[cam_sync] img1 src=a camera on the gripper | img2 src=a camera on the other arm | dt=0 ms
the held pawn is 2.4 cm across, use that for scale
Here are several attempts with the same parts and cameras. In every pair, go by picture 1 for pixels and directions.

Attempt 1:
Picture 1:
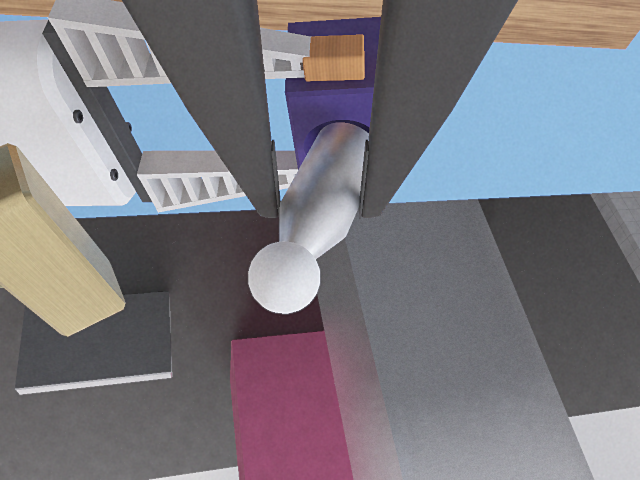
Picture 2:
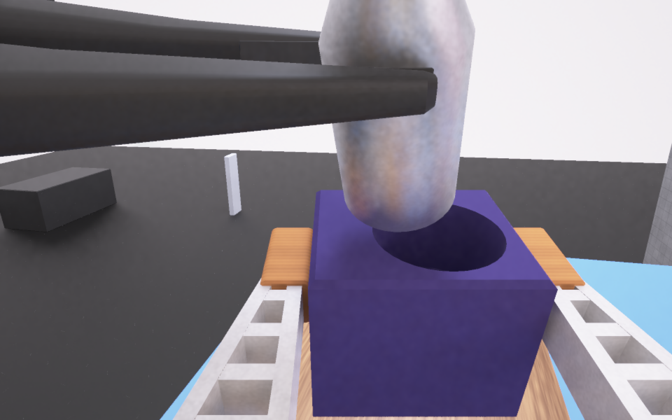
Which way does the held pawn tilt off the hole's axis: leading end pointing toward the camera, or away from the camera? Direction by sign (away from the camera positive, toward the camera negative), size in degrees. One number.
+7.7
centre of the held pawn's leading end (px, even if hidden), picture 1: (348, 148)
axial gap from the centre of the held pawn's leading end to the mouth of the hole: 9.0 mm

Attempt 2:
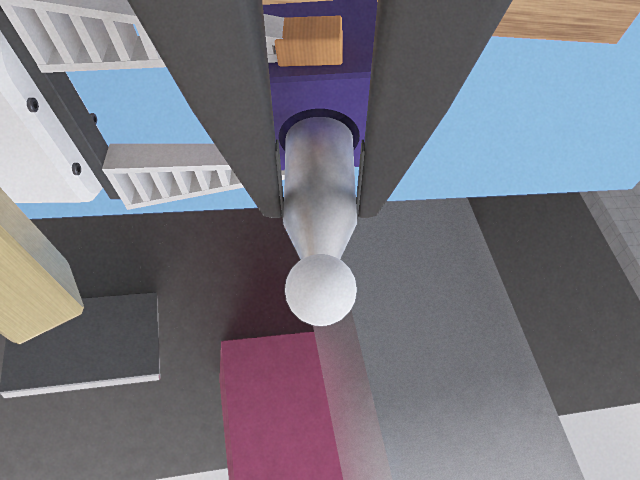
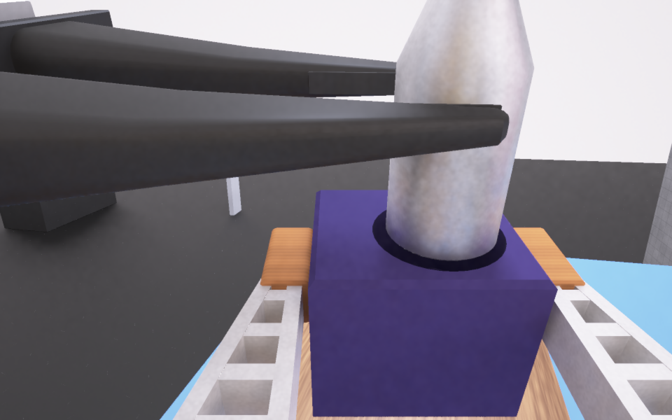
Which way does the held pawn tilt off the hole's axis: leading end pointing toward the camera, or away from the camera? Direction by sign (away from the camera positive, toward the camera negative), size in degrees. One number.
+0.1
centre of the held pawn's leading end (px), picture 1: (319, 139)
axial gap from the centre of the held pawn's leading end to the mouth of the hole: 0.4 mm

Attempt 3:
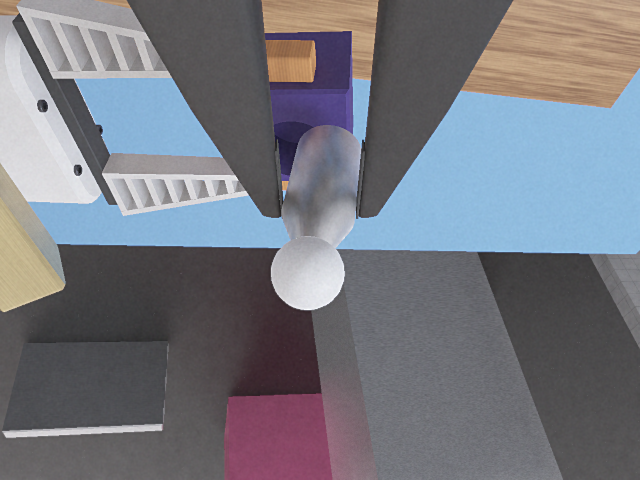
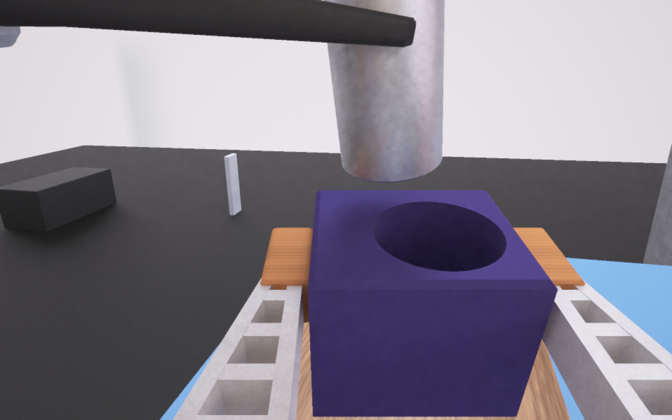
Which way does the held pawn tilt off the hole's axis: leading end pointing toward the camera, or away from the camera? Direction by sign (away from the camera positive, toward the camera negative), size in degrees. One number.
+6.4
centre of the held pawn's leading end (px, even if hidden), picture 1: (329, 152)
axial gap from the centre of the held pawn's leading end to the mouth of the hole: 11.2 mm

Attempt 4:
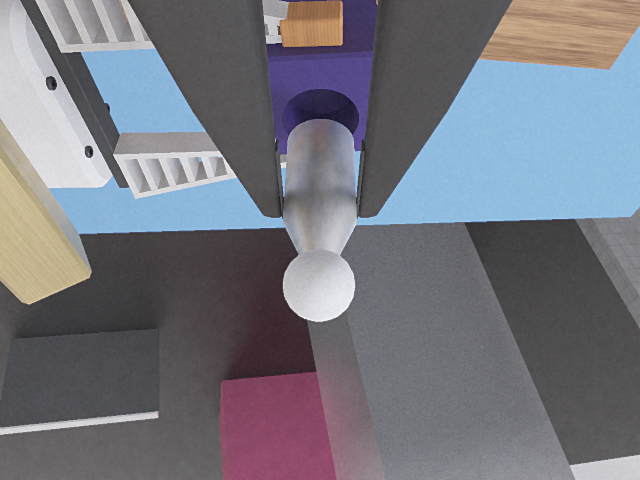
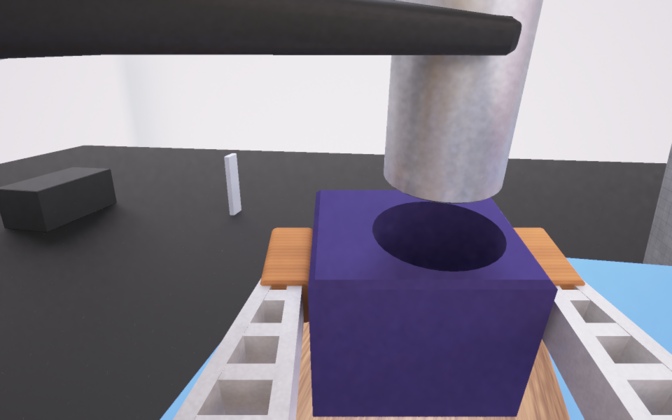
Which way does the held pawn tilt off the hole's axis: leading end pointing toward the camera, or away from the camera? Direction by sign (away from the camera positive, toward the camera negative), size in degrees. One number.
-0.2
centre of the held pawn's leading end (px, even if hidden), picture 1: (320, 143)
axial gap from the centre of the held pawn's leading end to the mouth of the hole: 13.3 mm

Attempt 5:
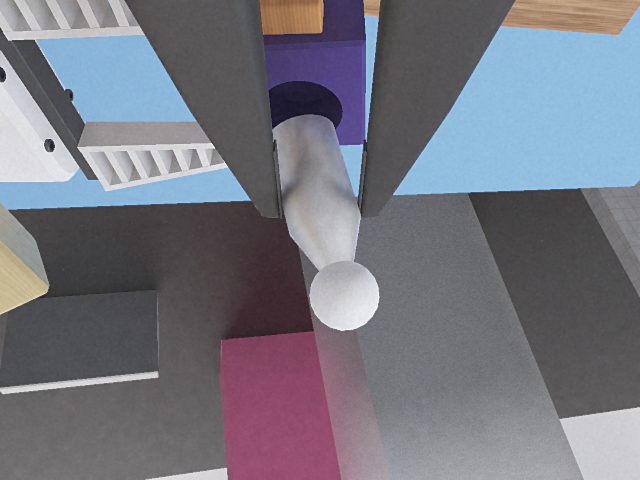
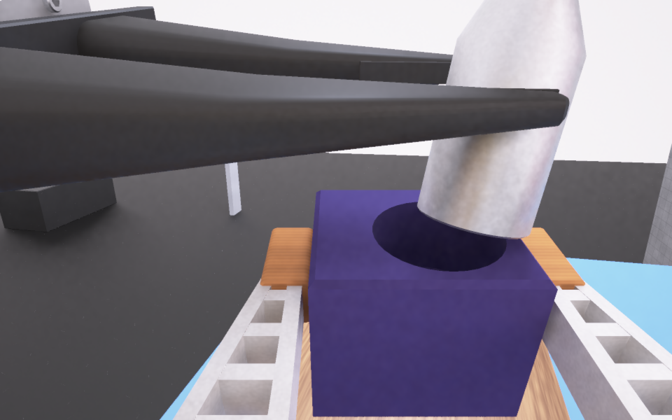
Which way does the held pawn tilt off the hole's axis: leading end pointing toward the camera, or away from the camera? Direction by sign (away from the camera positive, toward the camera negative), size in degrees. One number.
-8.9
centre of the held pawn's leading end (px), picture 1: (300, 134)
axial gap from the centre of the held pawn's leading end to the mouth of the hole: 3.5 mm

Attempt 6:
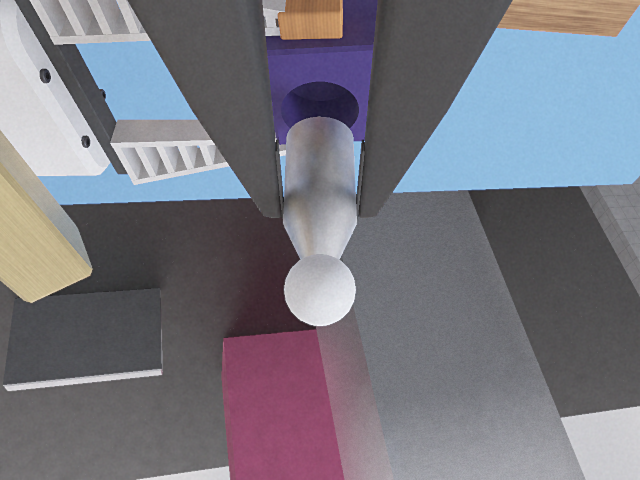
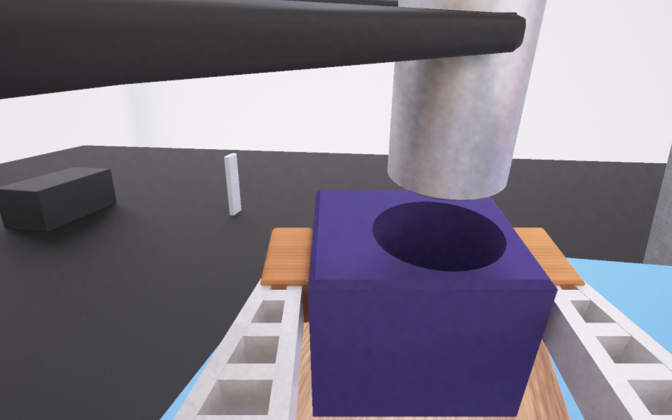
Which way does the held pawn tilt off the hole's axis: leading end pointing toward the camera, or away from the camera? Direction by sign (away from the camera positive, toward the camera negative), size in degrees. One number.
0.0
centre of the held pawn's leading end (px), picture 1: (319, 139)
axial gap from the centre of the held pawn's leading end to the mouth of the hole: 13.8 mm
